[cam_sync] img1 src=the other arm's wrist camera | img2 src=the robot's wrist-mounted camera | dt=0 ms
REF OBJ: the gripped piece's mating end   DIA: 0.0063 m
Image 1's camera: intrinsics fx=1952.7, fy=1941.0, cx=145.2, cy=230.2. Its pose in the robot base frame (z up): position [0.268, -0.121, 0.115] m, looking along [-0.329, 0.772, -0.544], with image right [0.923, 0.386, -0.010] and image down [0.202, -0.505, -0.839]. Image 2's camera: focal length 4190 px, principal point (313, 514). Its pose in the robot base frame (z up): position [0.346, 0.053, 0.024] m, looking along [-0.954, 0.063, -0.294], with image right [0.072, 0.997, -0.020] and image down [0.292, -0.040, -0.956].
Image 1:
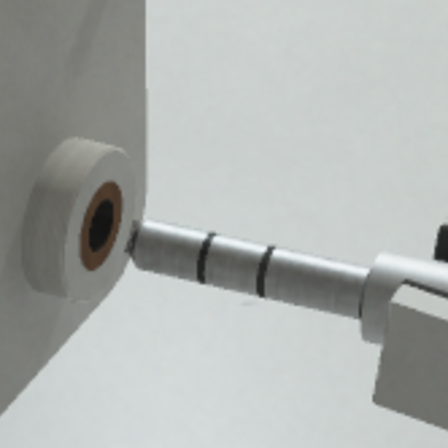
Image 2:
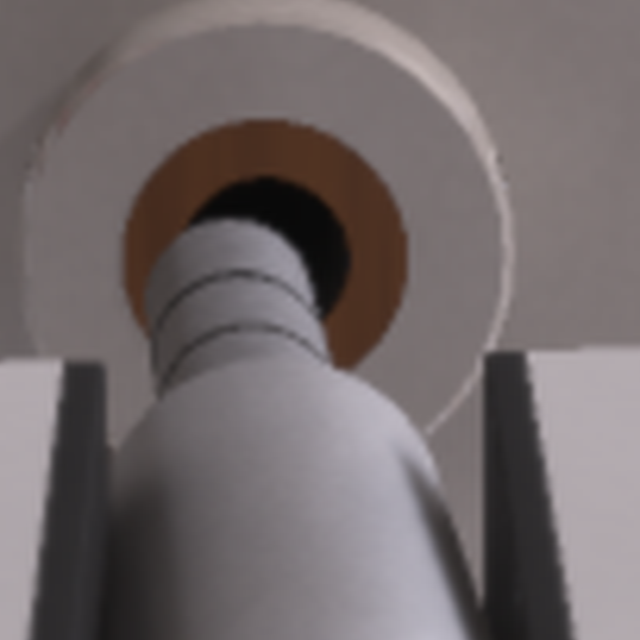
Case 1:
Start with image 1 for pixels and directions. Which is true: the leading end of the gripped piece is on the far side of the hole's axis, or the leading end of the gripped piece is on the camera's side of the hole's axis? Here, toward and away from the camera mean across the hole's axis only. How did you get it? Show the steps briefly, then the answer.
Image 1: tip at (137, 242), hole at (101, 225)
Image 2: tip at (226, 295), hole at (264, 260)
Let g be the gap along the axis, d the offset away from image 1's camera, and s the offset downward in image 1
s ≈ 0.9 mm
In image 1 it looks 4.7 mm out along the axis: 0.92 g + 0.4 d = 4.7
In image 2 it looks -1.5 mm across the axis (right is positive): 0.82 d - 0.57 s = -1.5
Solving: g = 5.6 mm, d = -1.2 mm
Answer: Camera's side
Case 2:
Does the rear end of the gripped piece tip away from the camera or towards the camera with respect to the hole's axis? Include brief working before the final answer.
If it were straight, the gripped piece would be seen about 68° from end-on
It's seen about 70° from end-on
Its rear end leans 70 - 68 = 2° away from the camera, so its tip points towards the camera
Answer: Away
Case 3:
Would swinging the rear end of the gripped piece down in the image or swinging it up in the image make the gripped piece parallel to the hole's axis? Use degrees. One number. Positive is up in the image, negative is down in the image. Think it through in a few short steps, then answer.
Tip at (137, 242)
30 mm back along its center line: (375, 295)
If it were straight, that would be at (370, 303)
The difference has a component of 8.7 px up in the image
At about 8.61 px/mm, that's 8.7 / 8.61 = 1.0 mm
Its rear end leans asin(1.0 / 30) = 2° that way, so its tip points down in the image
Answer: -2
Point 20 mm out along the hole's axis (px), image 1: (250, 264)
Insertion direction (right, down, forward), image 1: [-0.90, -0.23, 0.38]
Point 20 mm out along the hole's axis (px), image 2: (264, 394)
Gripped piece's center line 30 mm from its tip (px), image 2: (271, 526)
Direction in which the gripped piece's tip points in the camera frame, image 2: [-0.07, -0.29, 0.95]
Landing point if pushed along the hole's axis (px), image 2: (228, 261)
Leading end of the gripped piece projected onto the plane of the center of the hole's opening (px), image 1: (95, 231)
